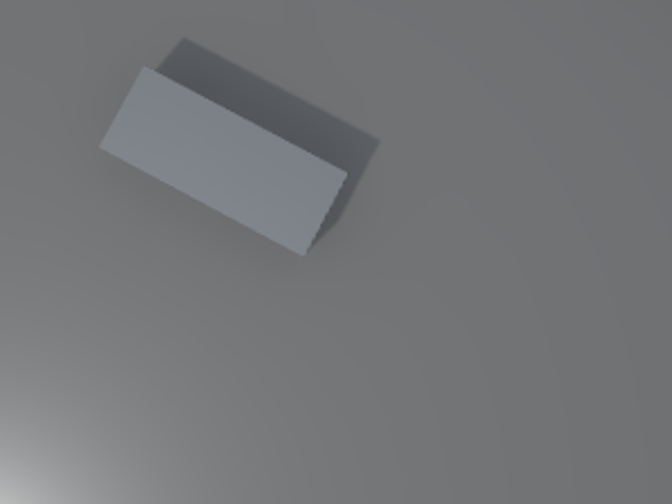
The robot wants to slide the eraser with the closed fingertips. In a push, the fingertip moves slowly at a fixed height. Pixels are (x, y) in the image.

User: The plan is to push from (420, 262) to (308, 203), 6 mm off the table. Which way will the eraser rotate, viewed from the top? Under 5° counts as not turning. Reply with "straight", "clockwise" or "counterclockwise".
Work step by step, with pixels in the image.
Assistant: In the image, it goes mostly left.
The center of mass is at (226, 160).
The push's line passes through the center of mass.
Pushing left, through the center of mass, slides it with almost no turn.
Answer: straight
